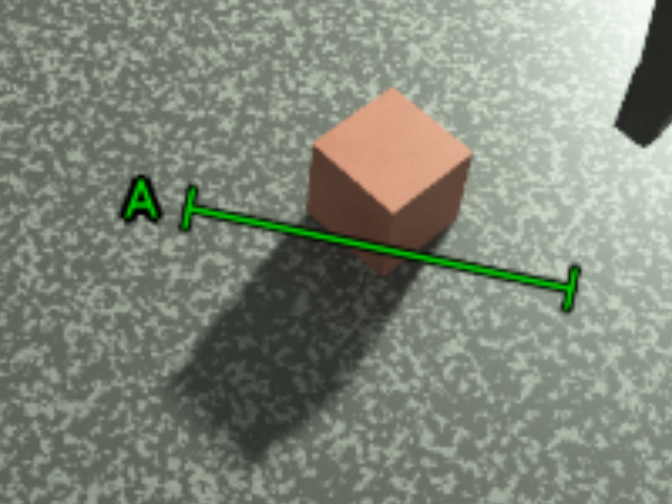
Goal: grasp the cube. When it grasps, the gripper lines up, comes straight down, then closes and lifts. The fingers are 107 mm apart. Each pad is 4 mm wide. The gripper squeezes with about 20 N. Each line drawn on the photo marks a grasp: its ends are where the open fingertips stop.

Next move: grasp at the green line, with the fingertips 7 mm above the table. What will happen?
A finger catches its edge, and pushes it aside.
